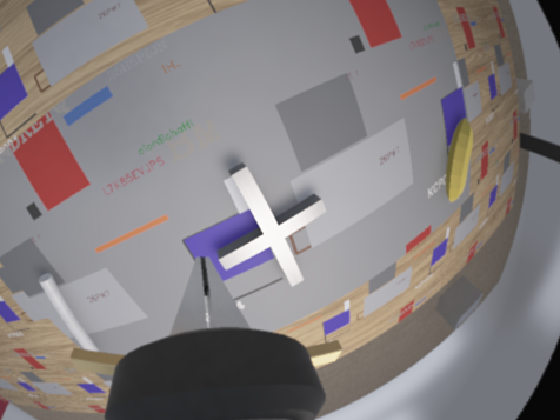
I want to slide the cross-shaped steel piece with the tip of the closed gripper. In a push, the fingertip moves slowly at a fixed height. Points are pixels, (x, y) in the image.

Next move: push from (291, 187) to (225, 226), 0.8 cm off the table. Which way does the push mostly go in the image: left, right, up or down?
left

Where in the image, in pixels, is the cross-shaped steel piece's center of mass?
(271, 232)

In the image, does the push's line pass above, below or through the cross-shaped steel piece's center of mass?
Above it

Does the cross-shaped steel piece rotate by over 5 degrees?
Yes.
